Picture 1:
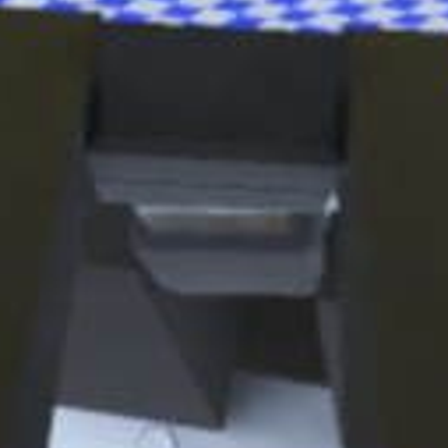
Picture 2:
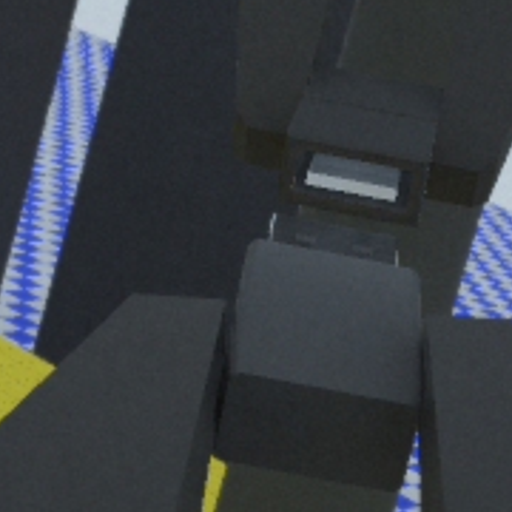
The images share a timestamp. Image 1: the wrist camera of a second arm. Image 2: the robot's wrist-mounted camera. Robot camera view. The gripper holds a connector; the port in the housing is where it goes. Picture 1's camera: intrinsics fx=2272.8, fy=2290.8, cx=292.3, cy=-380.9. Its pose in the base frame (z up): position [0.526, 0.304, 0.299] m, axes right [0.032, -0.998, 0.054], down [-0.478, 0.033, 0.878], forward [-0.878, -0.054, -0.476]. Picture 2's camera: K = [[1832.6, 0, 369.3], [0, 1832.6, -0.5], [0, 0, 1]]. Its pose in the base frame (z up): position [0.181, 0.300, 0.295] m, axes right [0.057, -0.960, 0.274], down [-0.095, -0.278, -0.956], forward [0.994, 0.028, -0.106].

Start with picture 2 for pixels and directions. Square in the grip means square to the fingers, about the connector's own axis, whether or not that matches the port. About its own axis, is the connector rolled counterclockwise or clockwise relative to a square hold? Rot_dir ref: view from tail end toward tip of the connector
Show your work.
Across its tip, its midline runs from (268, 234) to (393, 258)
Square in the fingers, that would run from (267, 241) to (394, 250)
So it's rolled about 7° clockwise
Final answer: Clockwise
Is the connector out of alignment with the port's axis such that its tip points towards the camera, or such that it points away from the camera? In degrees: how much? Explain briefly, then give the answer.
If it were straight, the connector would be seen about 22° from end-on
It's seen about 19° from end-on
Its tail end leans 22 - 19 = 3° towards the camera, so its tip points away from the camera
Final answer: Away, 3°
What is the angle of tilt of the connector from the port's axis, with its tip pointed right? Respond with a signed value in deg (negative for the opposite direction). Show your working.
Tip at (331, 246)
30 mm back along its center line: (321, 373)
If it were straight, that would be at (286, 383)
The difference has a component of 29.7 px right
At about 12.7 px/mm, that's 29.7 / 12.7 = 2.3 mm
Its tail end leans asin(2.3 / 30) = 4° that way, so its tip points left
Final answer: -4
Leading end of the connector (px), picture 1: (213, 182)
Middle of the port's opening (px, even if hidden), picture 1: (215, 150)
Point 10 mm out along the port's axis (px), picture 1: (214, 168)
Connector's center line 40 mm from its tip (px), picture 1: (245, 253)
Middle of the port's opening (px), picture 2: (351, 181)
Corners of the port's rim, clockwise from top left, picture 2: (298, 149), (413, 171), (405, 213), (291, 191)
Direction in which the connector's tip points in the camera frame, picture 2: [0.00, -0.20, 0.98]
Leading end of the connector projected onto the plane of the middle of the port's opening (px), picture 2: (351, 181)
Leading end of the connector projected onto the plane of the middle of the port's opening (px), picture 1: (215, 150)
